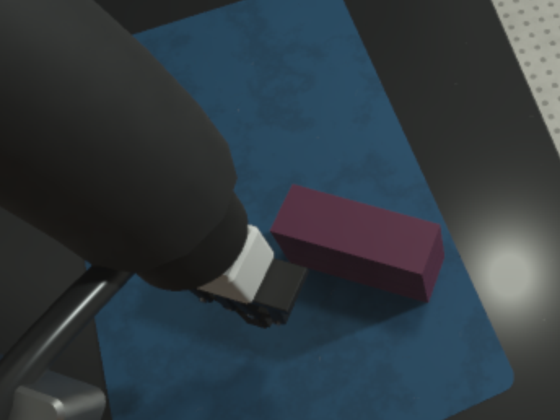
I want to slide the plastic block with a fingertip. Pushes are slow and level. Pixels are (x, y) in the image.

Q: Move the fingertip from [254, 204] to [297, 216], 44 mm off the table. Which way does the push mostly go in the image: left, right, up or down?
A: right

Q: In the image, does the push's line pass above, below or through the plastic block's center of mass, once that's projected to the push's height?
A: Through it

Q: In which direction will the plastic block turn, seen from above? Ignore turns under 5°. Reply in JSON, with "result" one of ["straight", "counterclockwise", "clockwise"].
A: {"result": "straight"}
